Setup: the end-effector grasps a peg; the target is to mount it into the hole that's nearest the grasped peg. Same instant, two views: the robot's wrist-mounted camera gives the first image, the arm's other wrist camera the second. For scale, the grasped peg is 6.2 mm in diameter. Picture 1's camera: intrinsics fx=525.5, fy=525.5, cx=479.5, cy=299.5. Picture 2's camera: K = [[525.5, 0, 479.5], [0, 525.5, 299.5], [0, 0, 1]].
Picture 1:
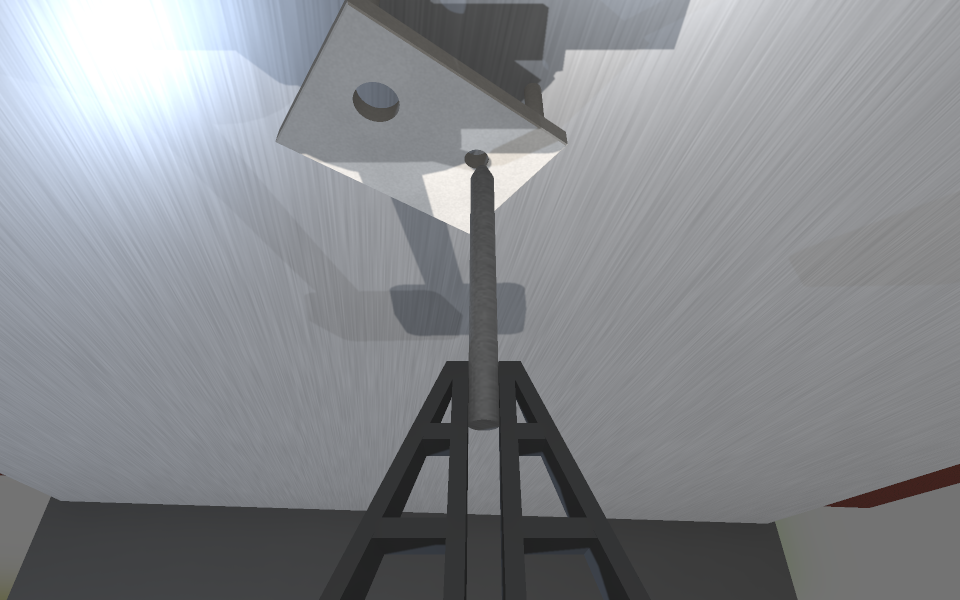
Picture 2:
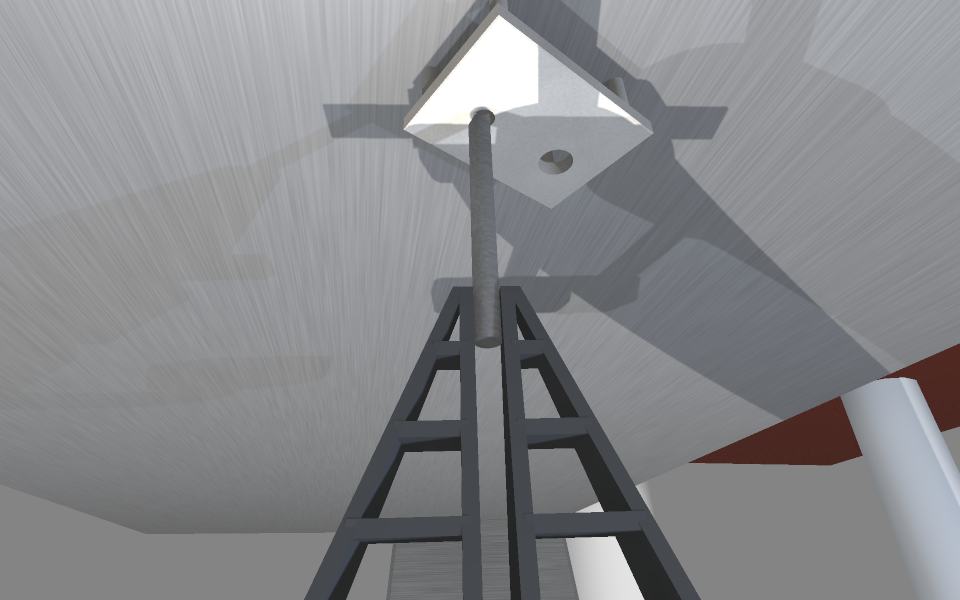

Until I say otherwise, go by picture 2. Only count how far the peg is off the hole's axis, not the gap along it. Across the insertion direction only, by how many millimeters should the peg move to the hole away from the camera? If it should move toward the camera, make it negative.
+2 mm

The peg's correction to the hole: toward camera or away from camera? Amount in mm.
Away from camera, 2 mm.

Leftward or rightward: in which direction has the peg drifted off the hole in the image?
Leftward

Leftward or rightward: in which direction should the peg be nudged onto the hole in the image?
Rightward

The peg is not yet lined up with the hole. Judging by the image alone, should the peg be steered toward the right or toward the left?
Toward the right
